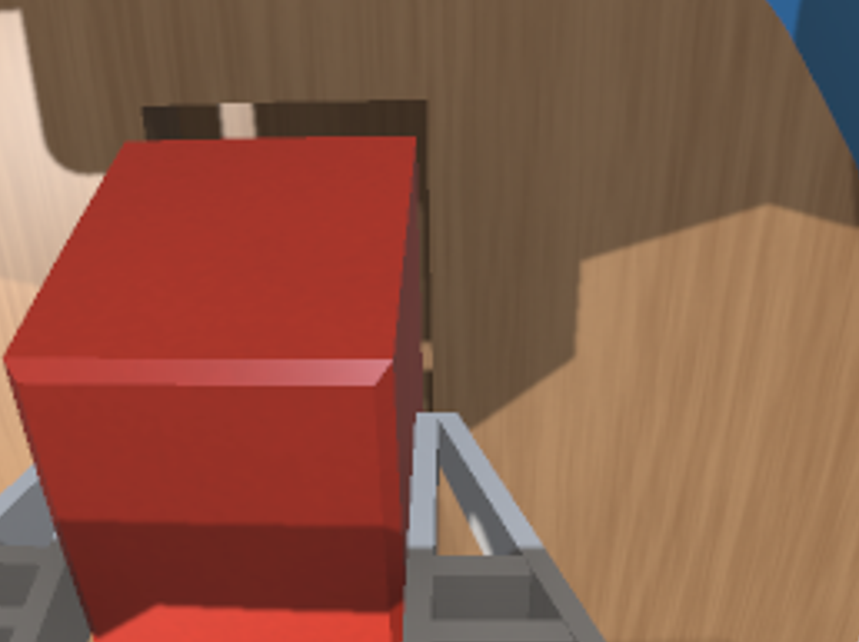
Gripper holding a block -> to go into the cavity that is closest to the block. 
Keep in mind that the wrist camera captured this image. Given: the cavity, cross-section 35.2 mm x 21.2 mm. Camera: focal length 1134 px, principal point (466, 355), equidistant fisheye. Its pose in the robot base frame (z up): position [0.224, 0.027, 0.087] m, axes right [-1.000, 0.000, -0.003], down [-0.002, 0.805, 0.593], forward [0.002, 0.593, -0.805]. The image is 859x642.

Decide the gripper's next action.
It's lined up and straight, so guide it straight in.
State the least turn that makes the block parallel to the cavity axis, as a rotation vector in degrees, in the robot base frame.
[0, 0, 0]
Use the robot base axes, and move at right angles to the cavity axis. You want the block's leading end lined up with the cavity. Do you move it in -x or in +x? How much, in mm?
-x, 0.1 mm
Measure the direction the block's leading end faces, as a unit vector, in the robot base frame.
[0.00, 0.00, -1.00]
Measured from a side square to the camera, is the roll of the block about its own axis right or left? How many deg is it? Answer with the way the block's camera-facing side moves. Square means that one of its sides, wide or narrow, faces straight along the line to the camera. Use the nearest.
left, 15.7°
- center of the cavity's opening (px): (299, 303)
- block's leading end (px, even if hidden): (290, 335)
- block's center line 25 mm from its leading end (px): (237, 576)
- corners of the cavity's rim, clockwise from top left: (140, 106), (427, 100), (434, 467), (201, 464)
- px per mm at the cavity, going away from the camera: 10.2
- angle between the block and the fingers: 0.4°
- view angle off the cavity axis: 34.7°
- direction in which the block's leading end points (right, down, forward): [0.01, -0.59, 0.80]
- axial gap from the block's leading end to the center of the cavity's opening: 5.1 mm
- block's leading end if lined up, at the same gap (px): (291, 339)
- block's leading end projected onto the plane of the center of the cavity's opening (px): (298, 298)
